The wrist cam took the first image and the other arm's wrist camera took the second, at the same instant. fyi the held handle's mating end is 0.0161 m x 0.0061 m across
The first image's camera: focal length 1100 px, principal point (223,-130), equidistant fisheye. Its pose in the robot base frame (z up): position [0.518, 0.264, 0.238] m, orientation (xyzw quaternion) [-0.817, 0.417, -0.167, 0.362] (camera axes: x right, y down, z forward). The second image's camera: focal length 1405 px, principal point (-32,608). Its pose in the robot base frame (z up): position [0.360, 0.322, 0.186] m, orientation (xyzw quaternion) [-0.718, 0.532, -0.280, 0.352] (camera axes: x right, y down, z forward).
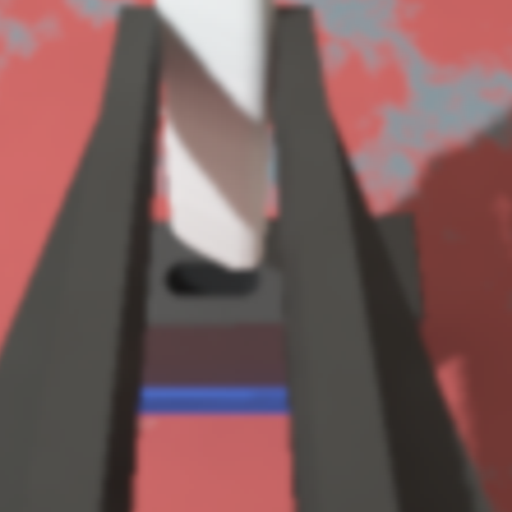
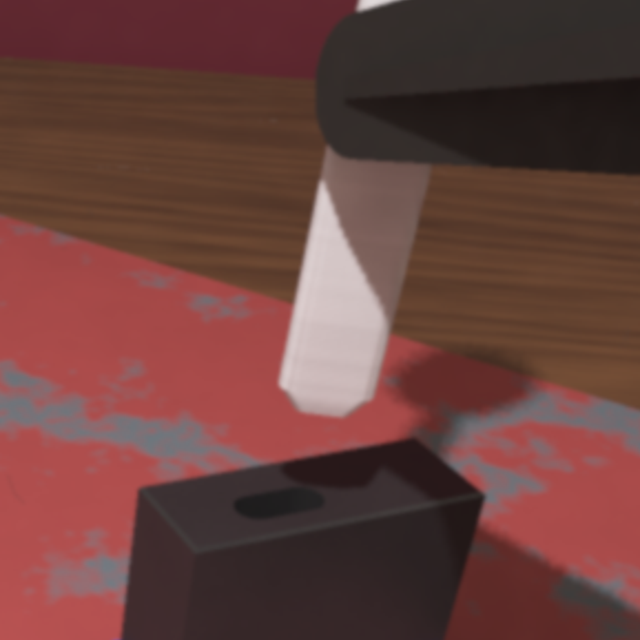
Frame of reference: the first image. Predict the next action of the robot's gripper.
Roll the held handle 31° counterclockwise, as seen from its back end. Shift the held handle 1.4 mm left and 4.7 mm away from the camera. Then push it straight in.

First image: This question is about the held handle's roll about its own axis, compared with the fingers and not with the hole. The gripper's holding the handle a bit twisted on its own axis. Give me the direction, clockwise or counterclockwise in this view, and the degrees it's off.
Clockwise, 31°

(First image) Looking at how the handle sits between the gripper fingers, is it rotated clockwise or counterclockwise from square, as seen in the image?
Clockwise
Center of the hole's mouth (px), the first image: (212,279)
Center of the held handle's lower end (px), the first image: (217,249)
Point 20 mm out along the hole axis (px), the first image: (207,229)
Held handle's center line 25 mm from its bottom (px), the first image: (217,173)
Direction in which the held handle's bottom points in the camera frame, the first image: [0.00, 0.73, 0.68]
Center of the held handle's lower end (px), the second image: (321,409)
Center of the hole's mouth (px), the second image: (279,502)
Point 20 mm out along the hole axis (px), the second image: (297,405)
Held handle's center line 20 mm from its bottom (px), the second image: (346,300)
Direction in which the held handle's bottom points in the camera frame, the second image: [-0.06, 0.81, 0.59]
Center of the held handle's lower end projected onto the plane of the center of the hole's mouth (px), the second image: (300,514)
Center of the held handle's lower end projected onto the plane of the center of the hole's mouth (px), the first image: (221,300)
